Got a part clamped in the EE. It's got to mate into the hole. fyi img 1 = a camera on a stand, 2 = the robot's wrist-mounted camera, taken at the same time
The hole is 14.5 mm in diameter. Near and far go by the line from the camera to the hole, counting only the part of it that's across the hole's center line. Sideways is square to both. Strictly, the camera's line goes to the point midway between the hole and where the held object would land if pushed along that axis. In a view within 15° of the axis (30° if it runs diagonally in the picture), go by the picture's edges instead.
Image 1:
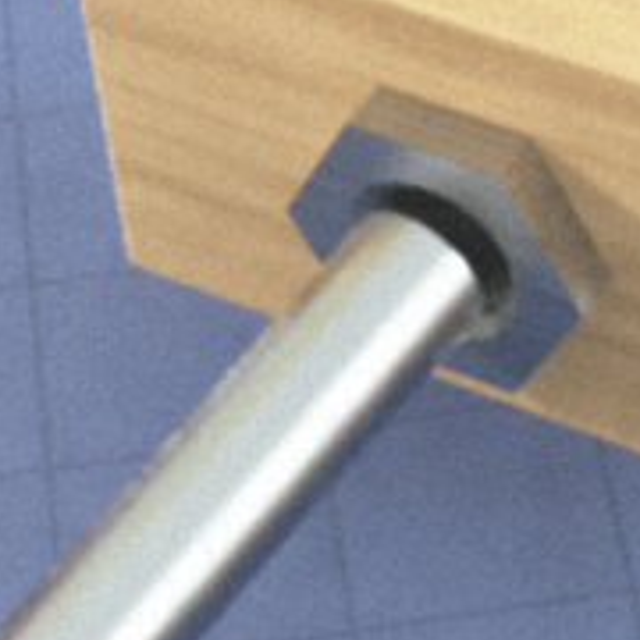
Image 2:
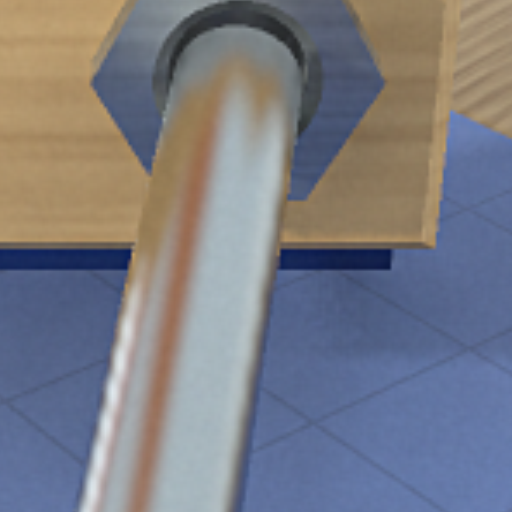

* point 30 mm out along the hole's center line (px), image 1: (249, 485)
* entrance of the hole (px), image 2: (237, 83)
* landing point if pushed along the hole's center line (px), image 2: (237, 78)
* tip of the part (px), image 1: (422, 267)
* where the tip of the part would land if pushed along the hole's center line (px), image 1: (431, 257)
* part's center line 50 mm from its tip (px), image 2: (174, 425)
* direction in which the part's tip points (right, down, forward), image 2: [0.13, -0.75, 0.65]
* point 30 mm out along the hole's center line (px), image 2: (247, 226)
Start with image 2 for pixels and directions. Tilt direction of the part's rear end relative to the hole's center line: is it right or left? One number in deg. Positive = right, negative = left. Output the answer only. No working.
-8
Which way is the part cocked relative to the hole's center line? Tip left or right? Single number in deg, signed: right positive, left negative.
8
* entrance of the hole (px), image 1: (432, 262)
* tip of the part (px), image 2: (238, 84)
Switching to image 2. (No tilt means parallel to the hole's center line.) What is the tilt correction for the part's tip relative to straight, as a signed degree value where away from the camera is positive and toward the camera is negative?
+8°
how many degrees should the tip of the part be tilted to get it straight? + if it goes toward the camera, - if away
-8°
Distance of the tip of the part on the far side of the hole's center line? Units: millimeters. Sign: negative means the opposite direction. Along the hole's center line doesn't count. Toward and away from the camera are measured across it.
-0.6
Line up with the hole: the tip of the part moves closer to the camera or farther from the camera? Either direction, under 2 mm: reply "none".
none
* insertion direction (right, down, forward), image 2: [0.00, -0.64, 0.77]
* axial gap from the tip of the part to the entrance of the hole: 1.5 mm
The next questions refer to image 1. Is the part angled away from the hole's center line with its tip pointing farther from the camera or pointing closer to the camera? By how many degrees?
closer, 11 degrees
